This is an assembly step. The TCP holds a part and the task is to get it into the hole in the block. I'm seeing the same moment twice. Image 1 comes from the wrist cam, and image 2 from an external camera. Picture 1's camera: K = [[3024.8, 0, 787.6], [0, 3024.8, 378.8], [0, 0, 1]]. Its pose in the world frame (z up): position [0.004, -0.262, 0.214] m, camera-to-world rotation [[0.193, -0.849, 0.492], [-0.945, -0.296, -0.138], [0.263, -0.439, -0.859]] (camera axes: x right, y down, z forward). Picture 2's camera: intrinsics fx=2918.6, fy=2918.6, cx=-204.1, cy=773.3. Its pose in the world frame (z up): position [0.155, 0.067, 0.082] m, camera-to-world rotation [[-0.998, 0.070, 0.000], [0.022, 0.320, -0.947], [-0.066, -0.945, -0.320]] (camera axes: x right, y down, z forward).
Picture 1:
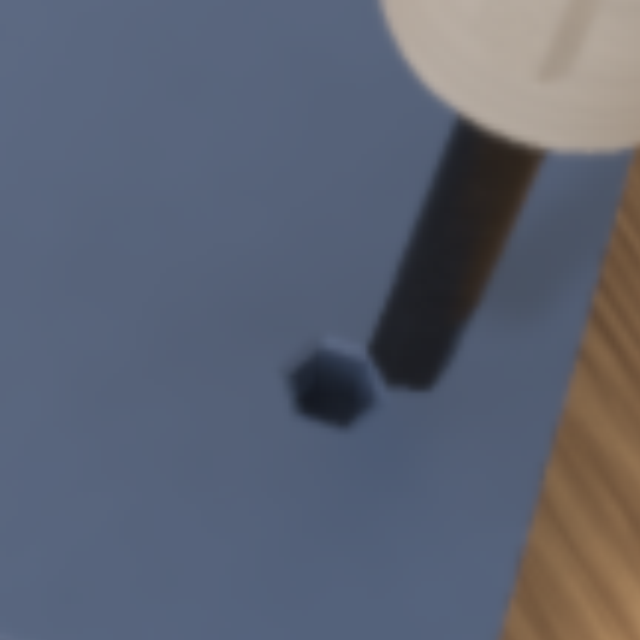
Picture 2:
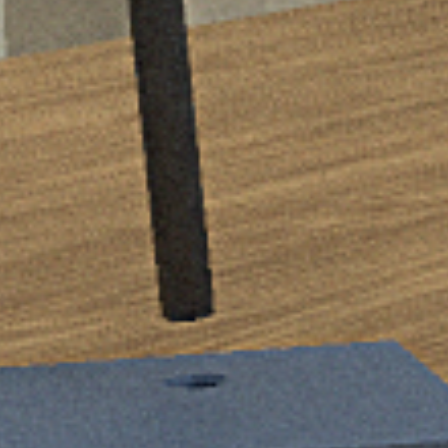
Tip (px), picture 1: x=408, y=359
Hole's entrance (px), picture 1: x=335, y=383
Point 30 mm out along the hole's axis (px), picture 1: x=397, y=180
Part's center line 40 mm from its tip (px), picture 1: x=543, y=34
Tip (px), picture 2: x=188, y=318
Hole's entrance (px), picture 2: x=197, y=381
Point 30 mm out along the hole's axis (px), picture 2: x=191, y=113
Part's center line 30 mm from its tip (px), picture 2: x=160, y=52
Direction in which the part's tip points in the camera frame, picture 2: [0.14, 0.95, 0.29]
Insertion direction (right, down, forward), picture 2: [0.07, 0.94, 0.32]
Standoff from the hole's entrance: 6.5 mm
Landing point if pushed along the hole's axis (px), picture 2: x=189, y=374
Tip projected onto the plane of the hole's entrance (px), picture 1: x=394, y=399
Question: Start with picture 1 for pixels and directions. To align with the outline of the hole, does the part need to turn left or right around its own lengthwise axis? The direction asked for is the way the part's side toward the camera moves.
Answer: Left
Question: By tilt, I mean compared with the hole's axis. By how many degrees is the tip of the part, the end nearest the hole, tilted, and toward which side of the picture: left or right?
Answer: 2° to the left
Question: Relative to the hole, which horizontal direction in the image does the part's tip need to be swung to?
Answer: Right
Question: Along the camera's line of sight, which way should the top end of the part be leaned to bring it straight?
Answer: Toward the camera
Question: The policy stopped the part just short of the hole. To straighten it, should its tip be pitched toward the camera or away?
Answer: Its tip should be pitched away from the camera.
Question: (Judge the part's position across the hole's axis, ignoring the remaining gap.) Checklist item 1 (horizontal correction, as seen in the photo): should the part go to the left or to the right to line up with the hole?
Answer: Left
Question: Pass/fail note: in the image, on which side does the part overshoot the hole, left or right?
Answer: Right
